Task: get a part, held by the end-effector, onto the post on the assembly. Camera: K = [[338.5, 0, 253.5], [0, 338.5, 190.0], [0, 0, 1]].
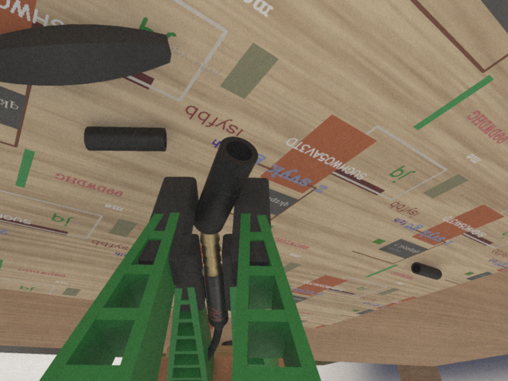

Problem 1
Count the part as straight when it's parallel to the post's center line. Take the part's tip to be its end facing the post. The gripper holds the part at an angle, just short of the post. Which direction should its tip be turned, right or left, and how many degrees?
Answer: Right, 18 degrees
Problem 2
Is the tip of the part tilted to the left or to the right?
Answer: The tip is tilted to the left.
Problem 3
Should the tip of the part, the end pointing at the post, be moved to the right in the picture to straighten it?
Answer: Yes
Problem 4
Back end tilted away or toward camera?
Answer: toward
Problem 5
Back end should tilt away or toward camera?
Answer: away
